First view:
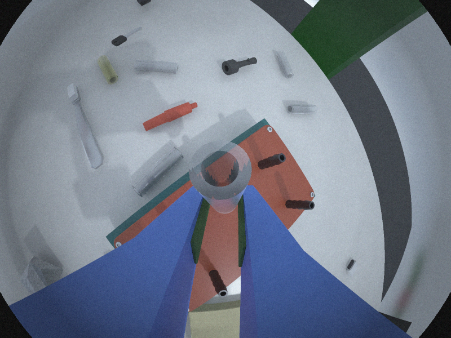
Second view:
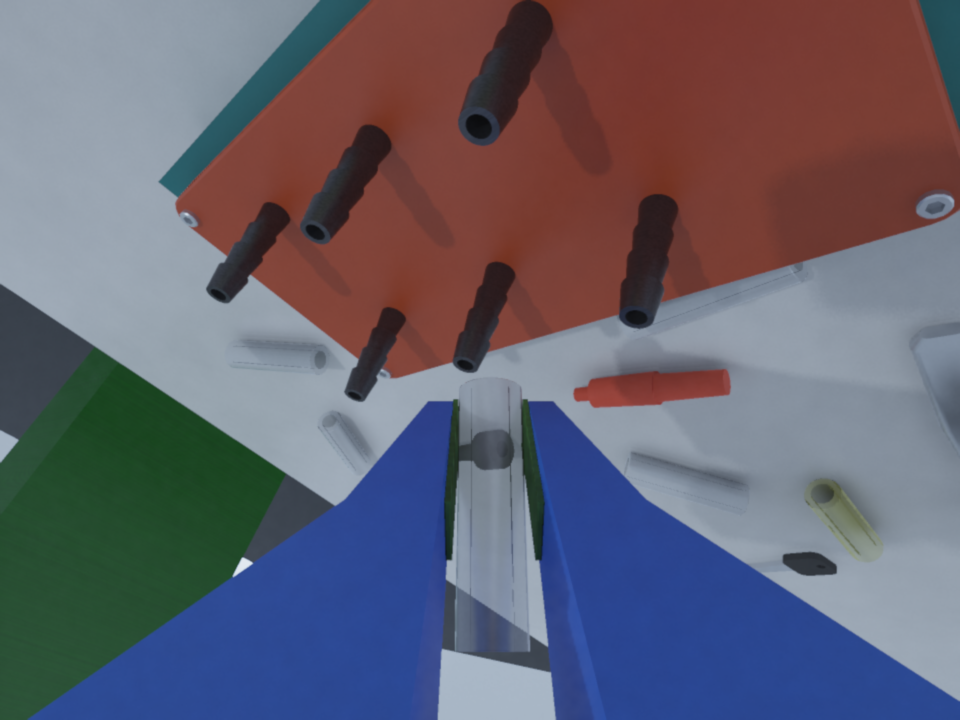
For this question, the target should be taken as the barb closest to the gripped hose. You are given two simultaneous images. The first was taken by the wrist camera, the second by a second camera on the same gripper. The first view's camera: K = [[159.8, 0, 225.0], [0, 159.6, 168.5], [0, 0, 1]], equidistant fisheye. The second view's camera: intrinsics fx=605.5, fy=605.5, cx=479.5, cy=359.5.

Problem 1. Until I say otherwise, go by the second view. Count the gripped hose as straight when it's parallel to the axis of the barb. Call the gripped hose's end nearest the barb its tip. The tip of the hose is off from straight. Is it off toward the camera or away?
toward

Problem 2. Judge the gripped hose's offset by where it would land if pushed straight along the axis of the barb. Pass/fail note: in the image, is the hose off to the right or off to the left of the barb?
Off to the right

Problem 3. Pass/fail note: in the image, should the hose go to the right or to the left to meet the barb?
To the left

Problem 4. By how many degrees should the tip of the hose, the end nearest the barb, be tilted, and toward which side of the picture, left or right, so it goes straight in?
18° to the right

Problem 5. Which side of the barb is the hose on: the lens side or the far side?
the lens side

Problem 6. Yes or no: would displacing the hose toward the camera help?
No

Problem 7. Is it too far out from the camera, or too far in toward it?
Too far in toward the camera, 2 mm.
